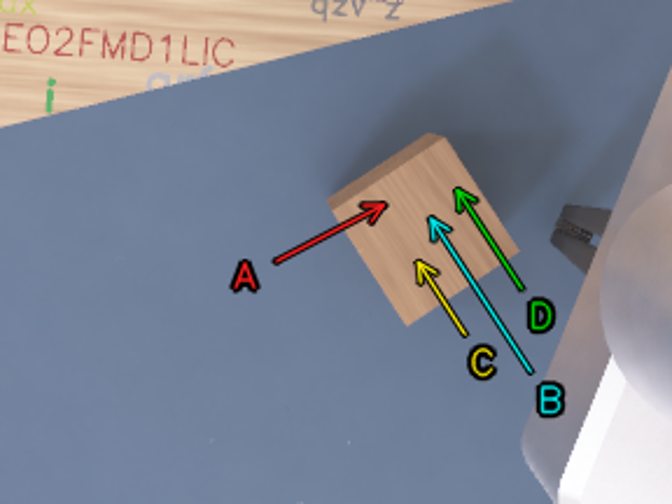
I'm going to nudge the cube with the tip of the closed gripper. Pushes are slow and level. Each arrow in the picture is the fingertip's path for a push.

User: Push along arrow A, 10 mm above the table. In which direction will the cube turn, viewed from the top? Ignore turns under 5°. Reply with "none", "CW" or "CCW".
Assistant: CW
